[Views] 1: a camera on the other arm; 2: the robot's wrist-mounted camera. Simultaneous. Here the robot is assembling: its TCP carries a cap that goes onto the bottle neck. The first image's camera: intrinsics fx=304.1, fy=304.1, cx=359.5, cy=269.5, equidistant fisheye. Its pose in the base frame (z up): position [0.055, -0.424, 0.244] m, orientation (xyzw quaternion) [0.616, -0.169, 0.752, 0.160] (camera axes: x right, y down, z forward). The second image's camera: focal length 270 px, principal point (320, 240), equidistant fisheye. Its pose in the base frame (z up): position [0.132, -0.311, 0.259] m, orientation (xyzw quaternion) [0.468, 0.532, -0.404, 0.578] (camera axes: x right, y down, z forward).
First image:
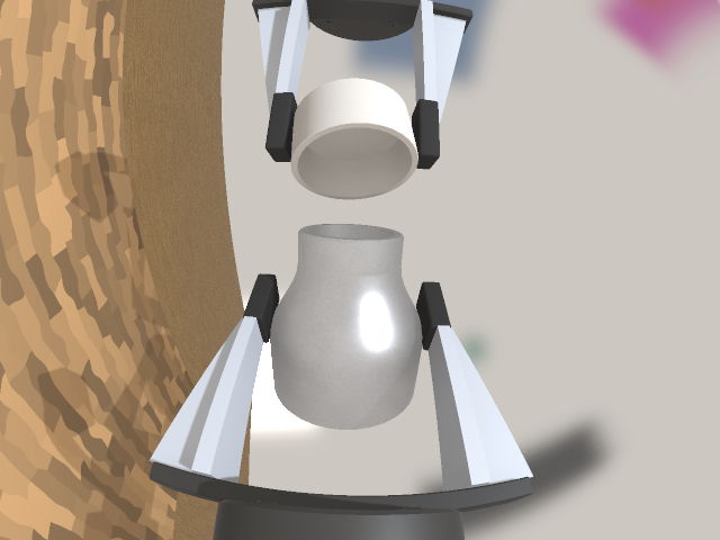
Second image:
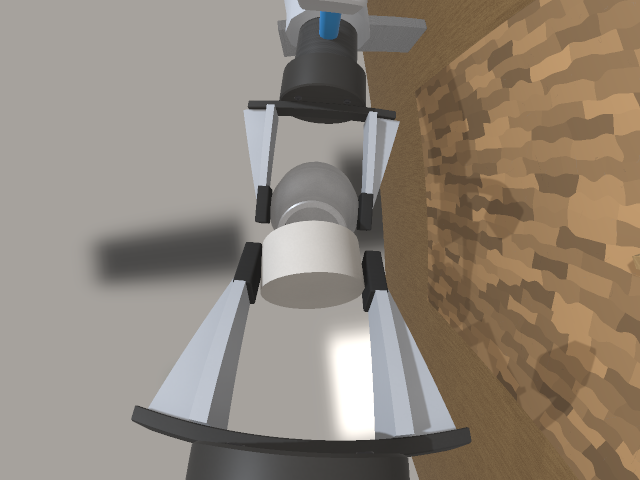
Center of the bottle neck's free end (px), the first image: (351, 230)
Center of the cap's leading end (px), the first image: (355, 167)
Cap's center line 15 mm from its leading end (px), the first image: (352, 138)
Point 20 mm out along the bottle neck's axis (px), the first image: (354, 179)
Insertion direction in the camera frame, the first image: [-0.06, 0.96, 0.28]
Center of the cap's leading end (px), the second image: (310, 248)
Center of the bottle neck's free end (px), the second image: (312, 235)
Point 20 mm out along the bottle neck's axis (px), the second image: (310, 250)
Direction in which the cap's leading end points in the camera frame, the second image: [-0.06, -0.85, 0.52]
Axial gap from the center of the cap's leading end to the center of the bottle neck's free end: 24 mm
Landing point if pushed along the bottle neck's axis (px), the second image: (312, 229)
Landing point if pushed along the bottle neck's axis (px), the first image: (351, 232)

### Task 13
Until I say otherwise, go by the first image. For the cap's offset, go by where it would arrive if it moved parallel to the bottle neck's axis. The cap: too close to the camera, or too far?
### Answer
Too close

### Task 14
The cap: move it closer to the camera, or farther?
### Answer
Farther

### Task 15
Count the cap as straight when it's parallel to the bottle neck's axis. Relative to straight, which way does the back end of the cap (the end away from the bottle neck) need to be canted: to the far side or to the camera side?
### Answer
Camera side

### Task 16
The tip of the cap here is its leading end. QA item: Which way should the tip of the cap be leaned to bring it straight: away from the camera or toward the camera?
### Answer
The tip should be leaned 34.2° away from the camera.

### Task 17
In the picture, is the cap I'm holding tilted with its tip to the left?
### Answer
No

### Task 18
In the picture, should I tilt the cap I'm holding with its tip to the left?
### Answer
Yes

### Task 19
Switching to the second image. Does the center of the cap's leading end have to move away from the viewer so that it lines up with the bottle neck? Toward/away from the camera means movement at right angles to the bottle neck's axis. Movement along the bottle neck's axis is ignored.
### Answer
Yes

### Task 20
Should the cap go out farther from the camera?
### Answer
Yes
